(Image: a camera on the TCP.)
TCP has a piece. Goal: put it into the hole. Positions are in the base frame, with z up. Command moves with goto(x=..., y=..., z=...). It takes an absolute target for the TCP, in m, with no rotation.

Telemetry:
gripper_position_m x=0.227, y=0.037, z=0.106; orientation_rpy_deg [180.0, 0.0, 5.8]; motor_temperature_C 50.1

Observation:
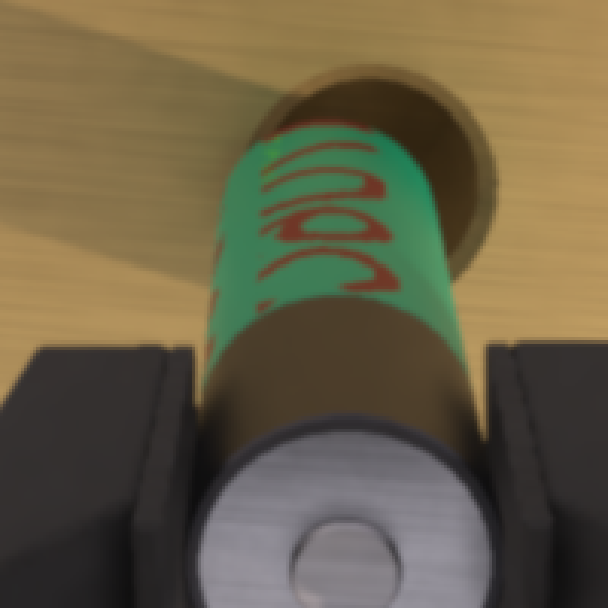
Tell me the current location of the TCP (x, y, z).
x=0.227, y=0.037, z=0.106

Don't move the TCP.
goto(x=0.227, y=0.037, z=0.106)

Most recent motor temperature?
50.1 C
